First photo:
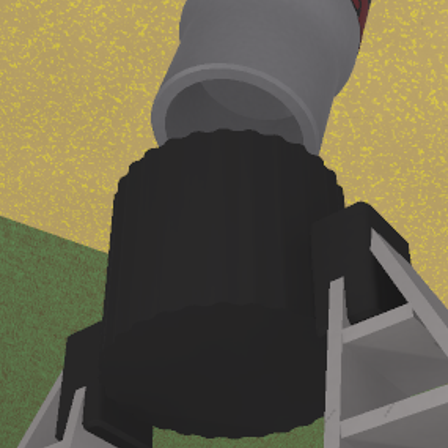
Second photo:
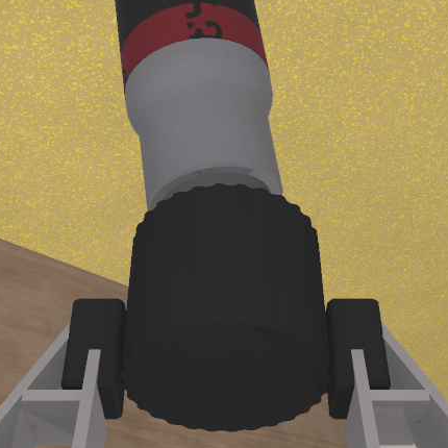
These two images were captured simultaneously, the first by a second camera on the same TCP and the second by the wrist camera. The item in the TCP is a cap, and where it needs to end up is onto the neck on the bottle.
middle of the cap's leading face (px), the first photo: (229, 209)
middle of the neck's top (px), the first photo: (233, 136)
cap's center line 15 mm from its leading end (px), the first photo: (229, 310)
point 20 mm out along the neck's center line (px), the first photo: (193, 248)
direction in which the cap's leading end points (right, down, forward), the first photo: [0.00, -0.77, 0.64]
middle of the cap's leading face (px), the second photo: (225, 248)
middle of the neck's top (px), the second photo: (215, 204)
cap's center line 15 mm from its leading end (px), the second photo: (225, 329)
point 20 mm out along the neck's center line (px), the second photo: (233, 315)
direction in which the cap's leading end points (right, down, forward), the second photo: [0.00, -0.77, 0.64]
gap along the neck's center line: 10.2 mm
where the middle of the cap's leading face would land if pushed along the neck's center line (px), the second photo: (216, 192)
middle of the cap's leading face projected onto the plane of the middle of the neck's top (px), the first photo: (247, 155)

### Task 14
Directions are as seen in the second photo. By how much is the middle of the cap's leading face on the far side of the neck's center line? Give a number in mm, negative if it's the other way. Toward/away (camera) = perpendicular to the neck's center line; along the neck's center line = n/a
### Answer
-3.4

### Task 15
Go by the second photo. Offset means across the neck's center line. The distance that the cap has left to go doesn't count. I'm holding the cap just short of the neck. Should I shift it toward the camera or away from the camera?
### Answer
I should shift it away from the camera.

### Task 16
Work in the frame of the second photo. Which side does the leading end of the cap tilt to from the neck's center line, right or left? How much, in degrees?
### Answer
7 deg right

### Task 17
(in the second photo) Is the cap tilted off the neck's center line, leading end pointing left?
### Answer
no

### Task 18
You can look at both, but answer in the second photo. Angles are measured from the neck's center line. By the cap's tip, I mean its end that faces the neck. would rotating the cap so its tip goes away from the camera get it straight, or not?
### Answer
no

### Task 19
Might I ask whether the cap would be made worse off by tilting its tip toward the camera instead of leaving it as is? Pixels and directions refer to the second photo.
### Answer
No

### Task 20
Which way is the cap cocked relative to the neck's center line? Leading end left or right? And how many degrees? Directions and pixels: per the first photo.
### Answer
14 deg left

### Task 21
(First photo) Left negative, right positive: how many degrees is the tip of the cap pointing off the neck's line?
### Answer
-14°
